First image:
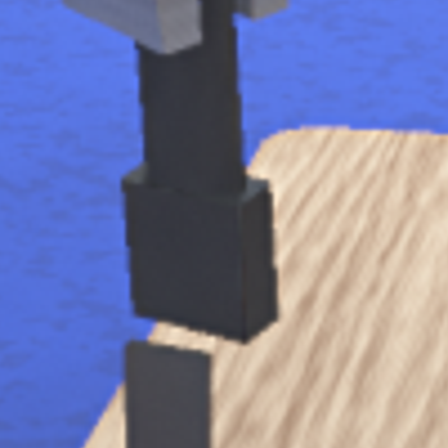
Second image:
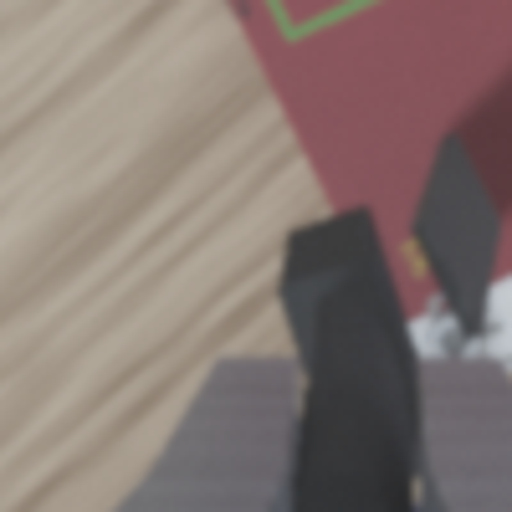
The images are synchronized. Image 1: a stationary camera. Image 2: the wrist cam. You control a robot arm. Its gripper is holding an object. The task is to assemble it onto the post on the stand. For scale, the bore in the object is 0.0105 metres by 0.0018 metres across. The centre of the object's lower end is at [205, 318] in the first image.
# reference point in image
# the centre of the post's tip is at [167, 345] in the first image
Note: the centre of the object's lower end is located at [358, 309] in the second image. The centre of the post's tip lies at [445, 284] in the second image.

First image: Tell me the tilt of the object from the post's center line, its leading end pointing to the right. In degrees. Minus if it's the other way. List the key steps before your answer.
Leading end at [205, 318]
30 mm back along its center line: [188, 74]
If it were straight, that would be at [205, 60]
The difference has a component of 17.0 px to the left
At about 9.19 px/mm, that's 17.0 / 9.19 = 1.8 mm
Its rear end leans asin(1.8 / 30) = 3° that way, so its leading end points to the right
Answer: 3

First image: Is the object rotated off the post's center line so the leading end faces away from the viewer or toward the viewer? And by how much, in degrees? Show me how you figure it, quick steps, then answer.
If it were straight, the object would be seen about 70° from end-on
It's seen about 62° from end-on
Its rear end leans 70 - 62 = 8° toward the viewer, so its leading end points away from the viewer
Answer: away, 8 deg

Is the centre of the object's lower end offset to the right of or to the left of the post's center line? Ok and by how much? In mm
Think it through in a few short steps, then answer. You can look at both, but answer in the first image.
Leading end at [205, 318], post at [167, 345]
Gap along the axis ≈ 1.1 mm
Pushed straight on, it lands at [205, 327]
Its miss has a component of 38.4 px to the right
Scale that way ≈ 8.96 px/mm
Offset = 38.4 / 8.96 = 4.3 mm
Answer: right, 4.3 mm

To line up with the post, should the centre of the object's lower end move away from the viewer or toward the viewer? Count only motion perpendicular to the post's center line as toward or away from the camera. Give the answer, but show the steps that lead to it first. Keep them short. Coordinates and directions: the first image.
The first image: leading end at [205, 318], post at [167, 345]
The second image: leading end at [358, 309], post at [445, 284]
Let g be the gap along the axis, d the offset away from the first image's camera, and s the offset to the right in the first image
s ≈ 4.3 mm
In the first image it looks 3.1 mm out along the axis: 0.94 g + 0.35 d = 3.1
In the second image it looks 3.7 mm out along the axis: 0.34 g + 0.87 d - 0.37 s = 3.7
Solving: g = 1.2 mm, d = 5.6 mm
Answer: toward

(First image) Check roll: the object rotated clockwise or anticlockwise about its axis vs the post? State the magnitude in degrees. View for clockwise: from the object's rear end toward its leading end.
clockwise, 8 deg

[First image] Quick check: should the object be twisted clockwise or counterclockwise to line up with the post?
counterclockwise
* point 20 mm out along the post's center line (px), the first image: [166, 174]
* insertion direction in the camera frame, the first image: [0.01, 0.93, 0.37]
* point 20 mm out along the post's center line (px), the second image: [420, 381]
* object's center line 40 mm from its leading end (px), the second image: [358, 503]
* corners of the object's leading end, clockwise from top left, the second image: [284, 230], [368, 201], [432, 389], [347, 417]
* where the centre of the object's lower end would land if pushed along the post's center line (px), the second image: [360, 304]

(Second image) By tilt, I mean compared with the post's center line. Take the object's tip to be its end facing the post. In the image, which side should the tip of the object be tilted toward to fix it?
Right

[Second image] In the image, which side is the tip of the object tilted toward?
Left

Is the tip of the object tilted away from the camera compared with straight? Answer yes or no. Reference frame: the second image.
yes
